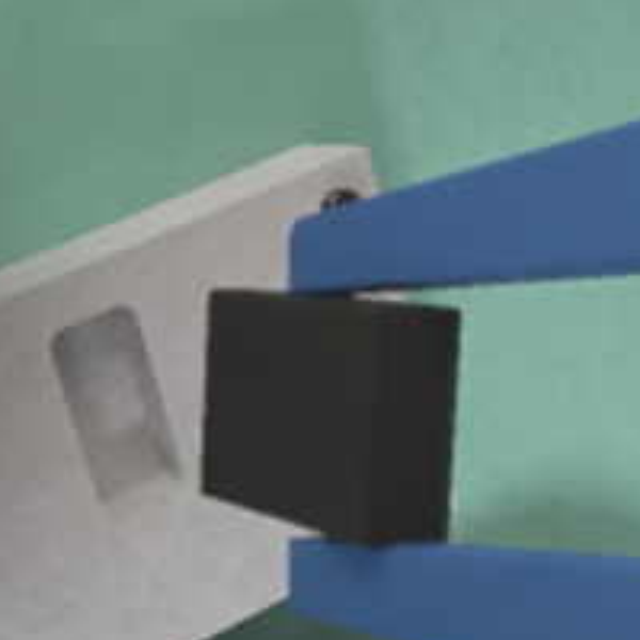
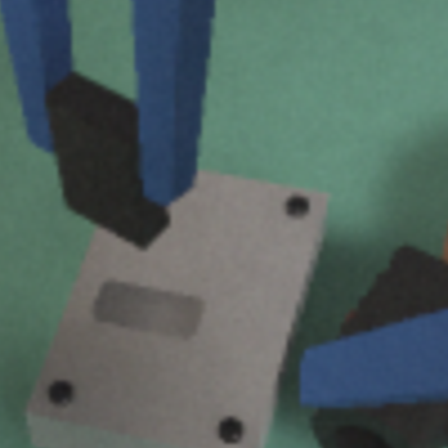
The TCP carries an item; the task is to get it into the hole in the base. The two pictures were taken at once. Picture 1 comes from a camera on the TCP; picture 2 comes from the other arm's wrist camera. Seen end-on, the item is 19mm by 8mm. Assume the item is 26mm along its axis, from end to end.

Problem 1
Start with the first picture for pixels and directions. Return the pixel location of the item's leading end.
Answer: (241, 392)
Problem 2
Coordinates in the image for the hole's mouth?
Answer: (118, 412)
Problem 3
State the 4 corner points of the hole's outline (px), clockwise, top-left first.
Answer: (45, 336), (131, 298), (187, 484), (105, 524)
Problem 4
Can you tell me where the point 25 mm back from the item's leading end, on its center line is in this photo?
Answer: (404, 426)
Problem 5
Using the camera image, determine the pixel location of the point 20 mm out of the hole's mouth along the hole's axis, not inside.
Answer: (215, 445)
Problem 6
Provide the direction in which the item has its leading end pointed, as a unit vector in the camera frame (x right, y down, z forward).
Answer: [-0.42, -0.12, 0.90]
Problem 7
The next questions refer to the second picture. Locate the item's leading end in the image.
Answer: (117, 214)
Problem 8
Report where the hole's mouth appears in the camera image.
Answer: (147, 309)
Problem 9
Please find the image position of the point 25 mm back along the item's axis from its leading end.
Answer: (102, 112)
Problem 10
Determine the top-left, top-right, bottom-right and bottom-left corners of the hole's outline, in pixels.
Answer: (103, 278), (207, 299), (193, 341), (88, 319)
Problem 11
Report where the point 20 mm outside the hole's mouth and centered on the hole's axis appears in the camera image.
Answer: (143, 243)
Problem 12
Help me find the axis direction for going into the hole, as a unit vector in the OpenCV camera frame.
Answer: [0.05, 0.48, 0.88]
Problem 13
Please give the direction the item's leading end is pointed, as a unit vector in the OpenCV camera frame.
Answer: [0.09, 0.49, 0.87]
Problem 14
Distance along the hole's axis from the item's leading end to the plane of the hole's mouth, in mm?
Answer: 24.5 mm
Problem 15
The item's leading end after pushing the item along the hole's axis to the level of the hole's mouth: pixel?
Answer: (124, 296)
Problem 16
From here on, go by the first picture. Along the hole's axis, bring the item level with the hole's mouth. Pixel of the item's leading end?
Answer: (118, 358)
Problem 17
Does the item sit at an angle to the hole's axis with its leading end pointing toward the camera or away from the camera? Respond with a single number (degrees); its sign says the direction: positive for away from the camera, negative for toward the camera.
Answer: 1.4
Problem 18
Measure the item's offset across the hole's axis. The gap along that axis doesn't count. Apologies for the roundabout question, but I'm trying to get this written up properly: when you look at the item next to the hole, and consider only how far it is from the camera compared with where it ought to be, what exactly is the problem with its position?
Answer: It's too close to the camera
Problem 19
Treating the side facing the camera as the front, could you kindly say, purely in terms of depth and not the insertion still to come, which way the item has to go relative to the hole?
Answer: Toward the back
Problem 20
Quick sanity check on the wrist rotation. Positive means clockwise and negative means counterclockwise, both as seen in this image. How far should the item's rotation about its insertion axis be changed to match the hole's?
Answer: -21.9°
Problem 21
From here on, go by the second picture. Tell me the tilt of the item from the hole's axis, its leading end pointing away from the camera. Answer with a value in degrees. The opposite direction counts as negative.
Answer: -0.9
